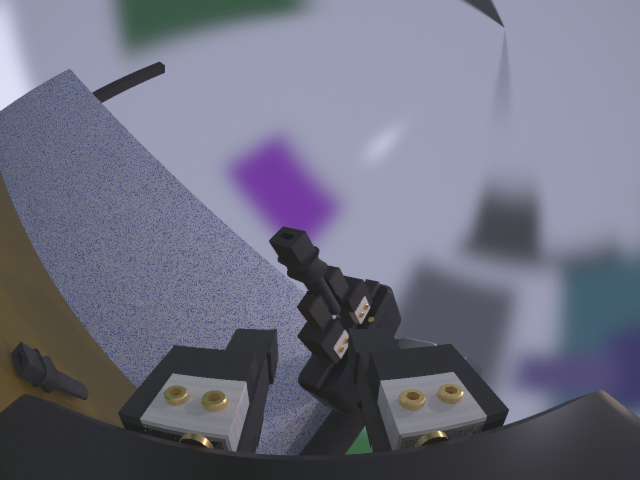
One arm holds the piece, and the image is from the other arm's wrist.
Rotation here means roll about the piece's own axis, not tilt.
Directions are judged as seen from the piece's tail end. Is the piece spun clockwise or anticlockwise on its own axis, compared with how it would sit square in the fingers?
Anticlockwise
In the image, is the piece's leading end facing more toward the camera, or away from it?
Toward
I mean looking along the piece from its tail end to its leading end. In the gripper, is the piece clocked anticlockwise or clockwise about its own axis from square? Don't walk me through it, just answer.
Anticlockwise
